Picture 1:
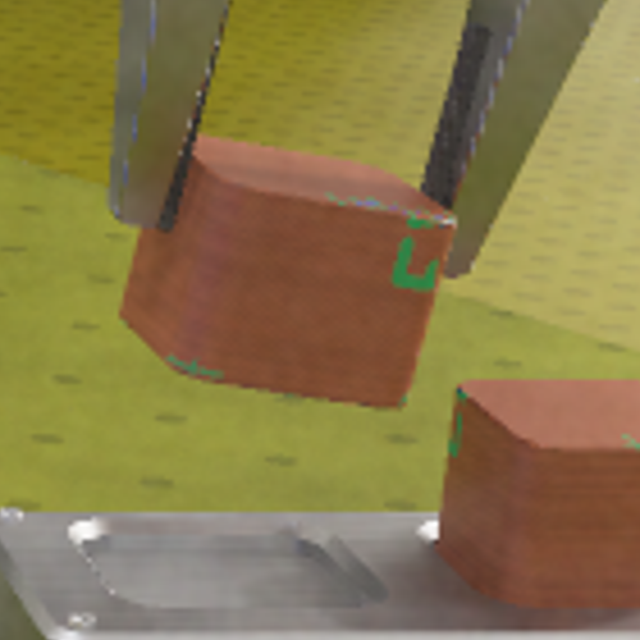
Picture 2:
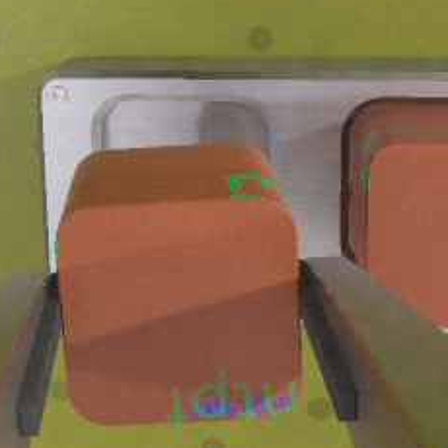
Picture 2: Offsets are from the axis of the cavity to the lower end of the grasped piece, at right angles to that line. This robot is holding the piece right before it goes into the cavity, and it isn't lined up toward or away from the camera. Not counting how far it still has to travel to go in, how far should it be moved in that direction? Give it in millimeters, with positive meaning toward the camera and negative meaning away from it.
-1.2 mm

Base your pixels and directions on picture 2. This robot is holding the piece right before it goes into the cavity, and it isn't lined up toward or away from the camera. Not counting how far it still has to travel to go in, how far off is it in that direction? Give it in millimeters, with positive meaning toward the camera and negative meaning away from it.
+1.2 mm

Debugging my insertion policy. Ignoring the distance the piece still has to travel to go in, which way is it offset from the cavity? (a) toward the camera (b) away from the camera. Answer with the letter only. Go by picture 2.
a

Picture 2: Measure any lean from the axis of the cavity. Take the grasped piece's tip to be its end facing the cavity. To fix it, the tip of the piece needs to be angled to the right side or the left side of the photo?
It needs to be angled to the right side.

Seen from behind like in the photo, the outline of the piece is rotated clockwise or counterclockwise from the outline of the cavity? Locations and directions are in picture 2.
counterclockwise

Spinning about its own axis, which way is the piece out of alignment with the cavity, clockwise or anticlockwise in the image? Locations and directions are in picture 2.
It's out anticlockwise.

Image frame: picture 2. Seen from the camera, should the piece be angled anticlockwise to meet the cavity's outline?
No

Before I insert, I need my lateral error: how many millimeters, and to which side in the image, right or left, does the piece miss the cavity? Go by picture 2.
1.7 mm, right

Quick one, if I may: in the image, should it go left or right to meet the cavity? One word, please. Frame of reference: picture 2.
left
